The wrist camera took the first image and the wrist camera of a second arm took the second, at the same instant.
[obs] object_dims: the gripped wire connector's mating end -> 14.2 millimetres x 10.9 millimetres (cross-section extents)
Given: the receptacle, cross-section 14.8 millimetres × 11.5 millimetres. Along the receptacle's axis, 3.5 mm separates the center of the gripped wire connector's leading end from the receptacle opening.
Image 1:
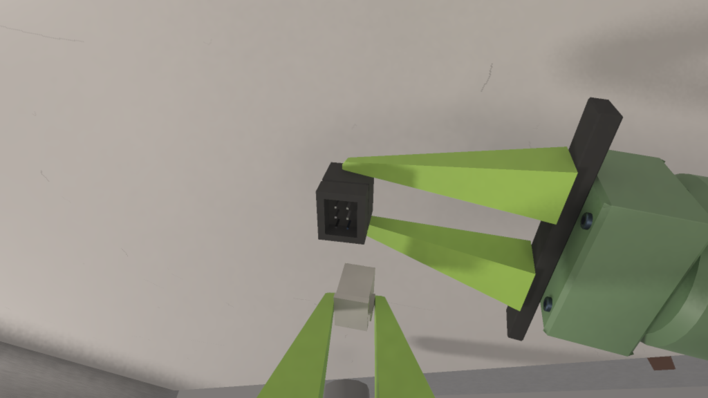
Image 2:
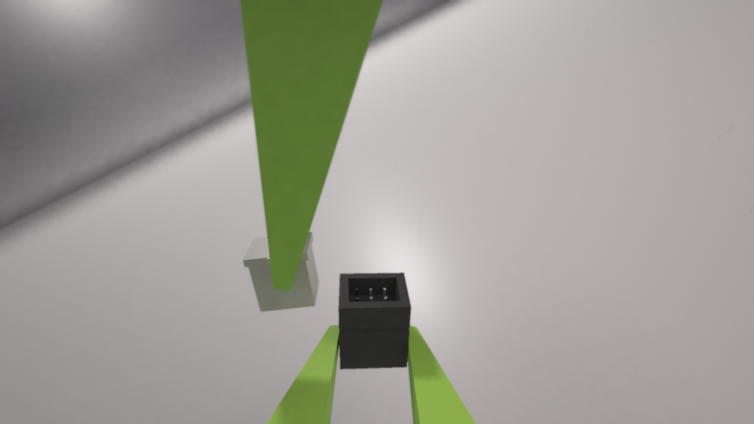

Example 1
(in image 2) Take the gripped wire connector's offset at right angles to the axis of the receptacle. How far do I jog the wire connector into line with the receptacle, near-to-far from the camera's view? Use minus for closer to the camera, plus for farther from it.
+6.4 mm
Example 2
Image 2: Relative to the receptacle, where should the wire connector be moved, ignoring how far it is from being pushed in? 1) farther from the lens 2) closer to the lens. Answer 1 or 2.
1
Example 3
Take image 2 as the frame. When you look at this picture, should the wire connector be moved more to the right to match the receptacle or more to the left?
right
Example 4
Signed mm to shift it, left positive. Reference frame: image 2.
-23.1 mm
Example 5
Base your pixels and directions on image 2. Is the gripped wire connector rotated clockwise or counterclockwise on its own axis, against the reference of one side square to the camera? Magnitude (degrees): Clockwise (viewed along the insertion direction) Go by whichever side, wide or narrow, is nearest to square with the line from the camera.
16° clockwise
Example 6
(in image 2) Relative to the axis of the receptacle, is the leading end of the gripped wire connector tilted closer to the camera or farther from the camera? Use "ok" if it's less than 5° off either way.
ok
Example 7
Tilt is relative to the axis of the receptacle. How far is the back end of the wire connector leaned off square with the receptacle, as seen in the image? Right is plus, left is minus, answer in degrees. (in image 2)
-7°
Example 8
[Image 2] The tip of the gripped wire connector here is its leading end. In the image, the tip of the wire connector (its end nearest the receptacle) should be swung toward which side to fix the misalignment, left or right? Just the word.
left
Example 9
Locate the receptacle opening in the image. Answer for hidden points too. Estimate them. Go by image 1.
[340, 218]
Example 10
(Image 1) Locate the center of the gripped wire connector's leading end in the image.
[359, 277]
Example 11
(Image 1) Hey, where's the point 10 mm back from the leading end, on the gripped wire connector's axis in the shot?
[354, 300]
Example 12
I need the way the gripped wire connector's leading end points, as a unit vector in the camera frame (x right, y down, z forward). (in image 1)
[0.20, -0.61, 0.76]
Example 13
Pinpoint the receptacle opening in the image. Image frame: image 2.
[373, 289]
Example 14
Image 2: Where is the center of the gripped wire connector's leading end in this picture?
[291, 297]
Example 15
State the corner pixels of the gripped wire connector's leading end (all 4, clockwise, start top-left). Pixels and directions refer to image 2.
[269, 288], [319, 282], [315, 306], [260, 312]
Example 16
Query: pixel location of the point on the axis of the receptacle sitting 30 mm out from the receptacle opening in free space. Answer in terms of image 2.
[375, 195]
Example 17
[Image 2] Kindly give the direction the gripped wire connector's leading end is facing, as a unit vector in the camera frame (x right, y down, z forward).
[0.11, 0.90, 0.41]
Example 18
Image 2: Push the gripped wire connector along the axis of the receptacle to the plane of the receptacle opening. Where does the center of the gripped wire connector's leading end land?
[292, 307]
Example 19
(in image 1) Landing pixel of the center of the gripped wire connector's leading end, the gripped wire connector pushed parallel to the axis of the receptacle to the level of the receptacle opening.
[361, 271]
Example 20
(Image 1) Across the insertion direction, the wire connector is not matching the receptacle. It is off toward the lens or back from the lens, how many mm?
Back from the lens, 20.5 mm.
